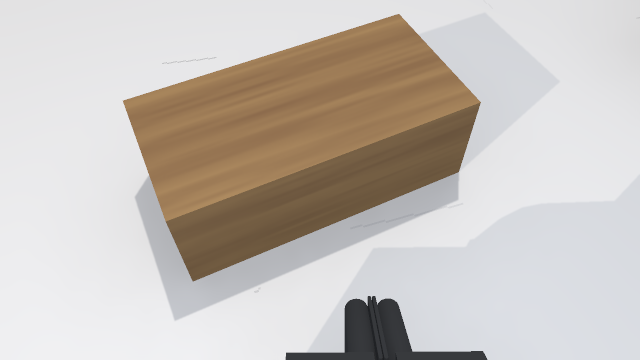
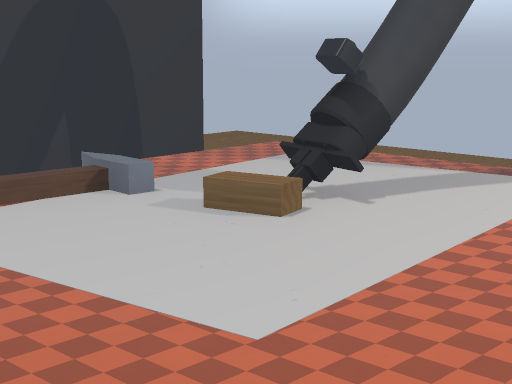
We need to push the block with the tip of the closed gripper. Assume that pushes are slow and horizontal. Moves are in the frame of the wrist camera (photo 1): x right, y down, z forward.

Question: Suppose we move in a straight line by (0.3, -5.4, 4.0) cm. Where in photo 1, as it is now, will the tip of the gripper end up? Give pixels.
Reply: (367, 118)

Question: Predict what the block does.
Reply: It slides, and turns counterclockwise by about 35° (seen from above).

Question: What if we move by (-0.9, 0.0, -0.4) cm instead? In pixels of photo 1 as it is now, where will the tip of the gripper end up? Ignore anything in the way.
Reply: (329, 343)

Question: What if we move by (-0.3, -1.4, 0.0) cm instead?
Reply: (356, 274)
